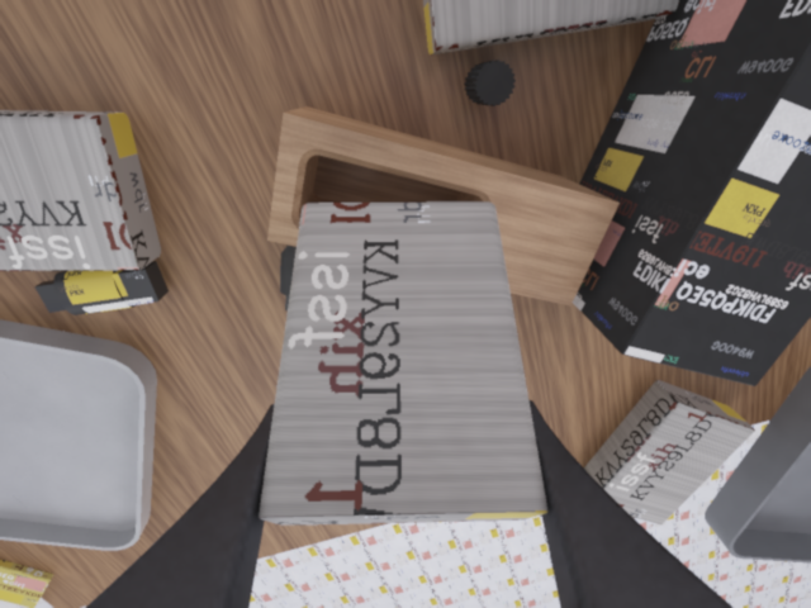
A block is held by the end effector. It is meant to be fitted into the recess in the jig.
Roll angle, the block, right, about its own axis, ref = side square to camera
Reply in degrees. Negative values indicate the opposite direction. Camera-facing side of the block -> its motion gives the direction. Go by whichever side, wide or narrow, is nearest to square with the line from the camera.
1
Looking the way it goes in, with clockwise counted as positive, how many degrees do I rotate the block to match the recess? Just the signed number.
+15
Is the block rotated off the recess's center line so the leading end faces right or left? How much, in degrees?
Right, 7 degrees
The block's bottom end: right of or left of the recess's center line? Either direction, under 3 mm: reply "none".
none
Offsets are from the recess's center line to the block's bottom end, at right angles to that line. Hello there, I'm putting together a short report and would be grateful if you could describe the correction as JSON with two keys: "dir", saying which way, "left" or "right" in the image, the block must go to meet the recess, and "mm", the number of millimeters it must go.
{"dir": "left", "mm": 1}
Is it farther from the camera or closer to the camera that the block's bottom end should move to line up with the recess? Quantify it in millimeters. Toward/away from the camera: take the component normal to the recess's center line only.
Closer, 3 mm
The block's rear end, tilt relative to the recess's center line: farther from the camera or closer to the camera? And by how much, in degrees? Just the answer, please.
Farther, 32 degrees
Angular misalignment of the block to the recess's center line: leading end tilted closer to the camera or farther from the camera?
Closer
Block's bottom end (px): [399, 226]
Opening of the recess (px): [392, 212]
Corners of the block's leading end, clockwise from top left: [299, 202], [497, 201], [484, 247], [312, 249]
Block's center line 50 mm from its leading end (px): [401, 377]
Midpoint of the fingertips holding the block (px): [402, 406]
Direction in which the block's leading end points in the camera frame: [-0.02, -0.86, 0.51]
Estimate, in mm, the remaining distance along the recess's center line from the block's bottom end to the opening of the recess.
Unclear when looking along the axis: roughly 0 to 12 mm. A look from the side would help.
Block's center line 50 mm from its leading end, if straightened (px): [412, 294]
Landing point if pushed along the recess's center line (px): [398, 220]
